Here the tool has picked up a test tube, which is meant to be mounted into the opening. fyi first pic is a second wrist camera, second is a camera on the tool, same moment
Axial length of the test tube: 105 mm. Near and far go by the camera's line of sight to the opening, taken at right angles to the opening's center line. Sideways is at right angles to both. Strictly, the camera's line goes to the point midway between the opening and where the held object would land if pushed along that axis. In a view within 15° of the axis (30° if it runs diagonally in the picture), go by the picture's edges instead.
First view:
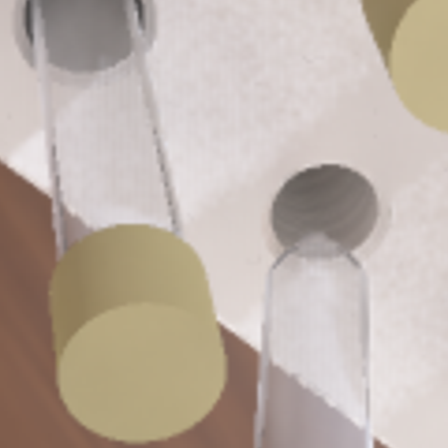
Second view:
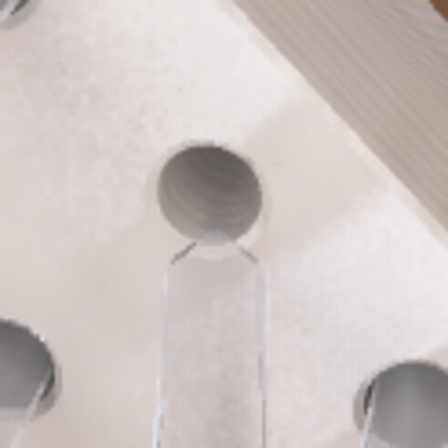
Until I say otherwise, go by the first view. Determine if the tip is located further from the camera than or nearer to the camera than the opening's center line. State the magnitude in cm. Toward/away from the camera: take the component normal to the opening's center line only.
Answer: 0.17 cm nearer
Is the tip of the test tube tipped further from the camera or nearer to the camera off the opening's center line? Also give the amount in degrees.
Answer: 5° further
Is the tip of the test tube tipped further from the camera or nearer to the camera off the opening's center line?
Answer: Further
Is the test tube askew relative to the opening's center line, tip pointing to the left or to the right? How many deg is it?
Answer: 9° right
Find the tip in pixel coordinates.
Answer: (317, 243)
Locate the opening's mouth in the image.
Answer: (326, 218)
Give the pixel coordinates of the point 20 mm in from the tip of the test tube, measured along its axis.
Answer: (315, 349)
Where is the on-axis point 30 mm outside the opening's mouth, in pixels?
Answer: (381, 385)
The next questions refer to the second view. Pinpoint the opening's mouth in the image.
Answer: (207, 199)
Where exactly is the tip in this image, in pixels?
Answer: (214, 240)
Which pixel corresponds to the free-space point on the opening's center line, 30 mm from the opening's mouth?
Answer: (147, 337)
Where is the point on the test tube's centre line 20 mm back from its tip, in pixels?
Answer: (212, 344)
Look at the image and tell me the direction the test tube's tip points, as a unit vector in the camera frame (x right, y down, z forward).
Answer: [0.00, -0.57, 0.82]
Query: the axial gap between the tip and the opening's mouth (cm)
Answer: 0.67
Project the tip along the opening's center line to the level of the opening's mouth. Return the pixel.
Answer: (226, 212)
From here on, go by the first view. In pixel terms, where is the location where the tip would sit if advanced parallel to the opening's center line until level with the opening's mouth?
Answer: (306, 209)
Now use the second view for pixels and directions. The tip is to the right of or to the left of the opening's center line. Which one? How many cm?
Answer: 0.23 cm right
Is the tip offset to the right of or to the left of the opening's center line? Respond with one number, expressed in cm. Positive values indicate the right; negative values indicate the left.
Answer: 0.23
